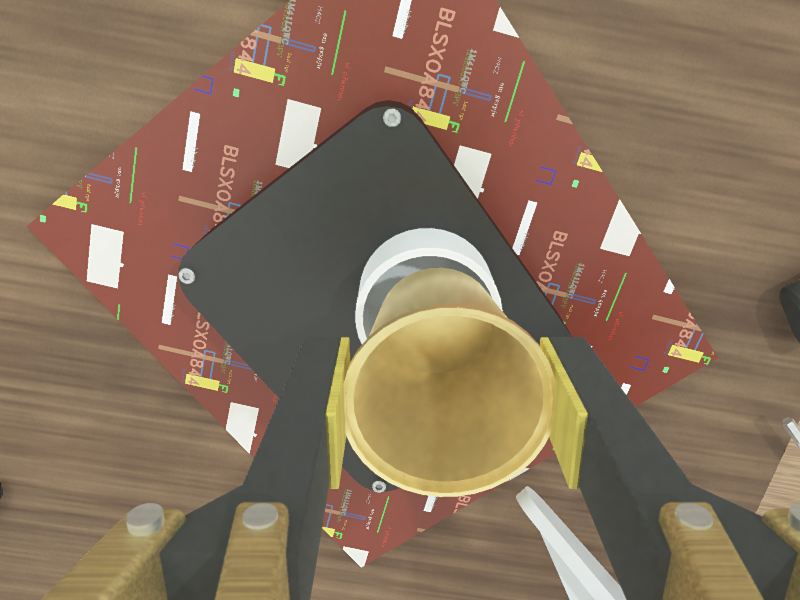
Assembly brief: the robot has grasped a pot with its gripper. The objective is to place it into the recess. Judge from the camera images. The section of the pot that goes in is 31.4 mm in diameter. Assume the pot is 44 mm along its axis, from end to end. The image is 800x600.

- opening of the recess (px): (428, 319)
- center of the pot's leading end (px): (437, 322)
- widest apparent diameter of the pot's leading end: 116 px
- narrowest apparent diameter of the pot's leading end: 106 px
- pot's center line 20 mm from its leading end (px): (441, 356)
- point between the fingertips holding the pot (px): (443, 369)
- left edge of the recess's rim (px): (363, 326)
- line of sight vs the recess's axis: 23°
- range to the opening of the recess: 17.1 cm
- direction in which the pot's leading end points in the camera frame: [0.00, -0.36, 0.93]
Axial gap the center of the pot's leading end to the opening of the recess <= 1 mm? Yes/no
yes
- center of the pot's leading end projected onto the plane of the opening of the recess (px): (437, 322)
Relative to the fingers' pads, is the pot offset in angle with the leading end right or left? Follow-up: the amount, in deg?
0°
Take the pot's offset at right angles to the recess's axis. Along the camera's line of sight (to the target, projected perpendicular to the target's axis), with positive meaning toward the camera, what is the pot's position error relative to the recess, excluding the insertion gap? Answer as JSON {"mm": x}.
{"mm": -1.3}
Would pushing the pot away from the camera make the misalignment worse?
Yes
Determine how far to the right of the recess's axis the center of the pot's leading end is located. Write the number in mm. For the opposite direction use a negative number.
2.1
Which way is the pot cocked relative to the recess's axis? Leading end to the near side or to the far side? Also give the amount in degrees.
0°
